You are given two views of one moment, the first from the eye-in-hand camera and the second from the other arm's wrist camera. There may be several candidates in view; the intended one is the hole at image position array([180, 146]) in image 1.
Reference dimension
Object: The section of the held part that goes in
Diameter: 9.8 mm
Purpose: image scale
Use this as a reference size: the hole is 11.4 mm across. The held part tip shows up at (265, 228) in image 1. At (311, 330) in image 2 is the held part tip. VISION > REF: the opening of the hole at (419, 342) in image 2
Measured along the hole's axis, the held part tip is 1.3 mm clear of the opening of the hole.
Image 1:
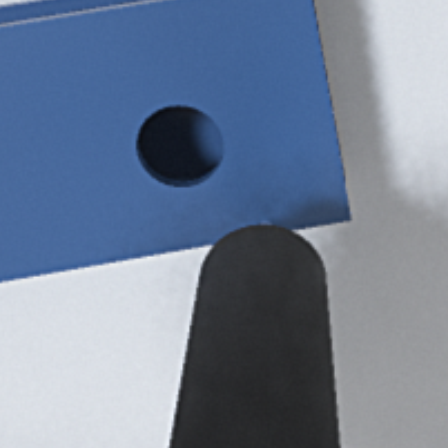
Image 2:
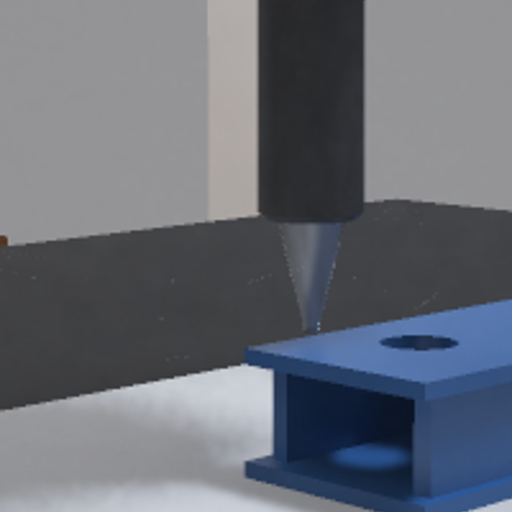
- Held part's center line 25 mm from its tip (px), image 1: (261, 312)
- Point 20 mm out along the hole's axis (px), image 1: (164, 201)
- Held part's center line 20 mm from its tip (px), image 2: (311, 191)
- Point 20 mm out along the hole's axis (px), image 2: (420, 203)
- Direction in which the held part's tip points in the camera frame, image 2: [0.00, 0.99, 0.10]
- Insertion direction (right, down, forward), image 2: [0.00, 0.99, 0.10]
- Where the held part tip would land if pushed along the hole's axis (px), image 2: (311, 338)
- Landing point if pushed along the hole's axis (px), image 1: (265, 224)

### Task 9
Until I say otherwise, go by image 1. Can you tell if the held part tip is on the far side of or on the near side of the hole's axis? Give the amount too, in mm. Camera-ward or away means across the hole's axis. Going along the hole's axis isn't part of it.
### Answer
9.2 mm to the far side
